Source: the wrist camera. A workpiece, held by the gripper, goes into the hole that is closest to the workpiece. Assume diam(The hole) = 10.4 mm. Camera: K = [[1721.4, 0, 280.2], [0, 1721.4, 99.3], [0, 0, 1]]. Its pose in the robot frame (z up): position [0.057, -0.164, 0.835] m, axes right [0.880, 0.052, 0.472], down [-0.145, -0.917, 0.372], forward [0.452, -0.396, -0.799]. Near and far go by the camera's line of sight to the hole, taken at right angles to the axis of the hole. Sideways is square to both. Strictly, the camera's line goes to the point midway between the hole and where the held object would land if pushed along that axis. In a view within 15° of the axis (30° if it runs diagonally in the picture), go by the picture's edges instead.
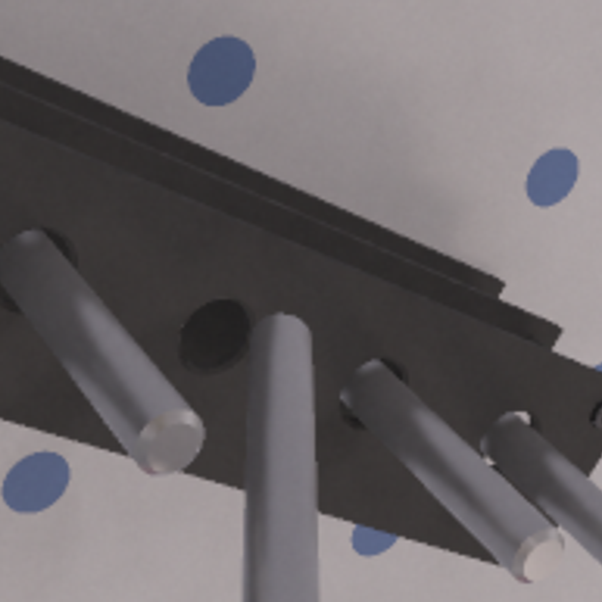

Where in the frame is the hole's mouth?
[216, 336]
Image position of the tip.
[280, 337]
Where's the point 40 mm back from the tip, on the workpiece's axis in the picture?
[280, 532]
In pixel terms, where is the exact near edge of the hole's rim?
[195, 315]
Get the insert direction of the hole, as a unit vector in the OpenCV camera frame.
[-0.47, -0.37, 0.80]
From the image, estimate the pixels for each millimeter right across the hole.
7.7
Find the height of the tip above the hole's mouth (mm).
9.4 mm
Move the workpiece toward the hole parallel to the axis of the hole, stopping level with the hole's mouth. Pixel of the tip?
[246, 302]
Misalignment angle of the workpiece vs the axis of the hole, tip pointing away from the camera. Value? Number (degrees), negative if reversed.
+18.9
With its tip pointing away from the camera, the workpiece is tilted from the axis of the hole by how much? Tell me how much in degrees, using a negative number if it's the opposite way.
+18.9
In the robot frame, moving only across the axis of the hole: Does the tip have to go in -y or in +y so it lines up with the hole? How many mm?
-y, 4.2 mm
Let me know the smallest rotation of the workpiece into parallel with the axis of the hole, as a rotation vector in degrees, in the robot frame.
[1, 28, 0]
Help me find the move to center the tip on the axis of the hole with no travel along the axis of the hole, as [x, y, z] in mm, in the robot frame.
[-4.2, -4.2, 0.0]
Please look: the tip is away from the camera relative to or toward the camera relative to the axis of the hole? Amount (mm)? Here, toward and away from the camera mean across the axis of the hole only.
Toward, 0.7 mm
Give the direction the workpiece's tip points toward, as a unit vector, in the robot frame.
[0.47, -0.01, -0.88]
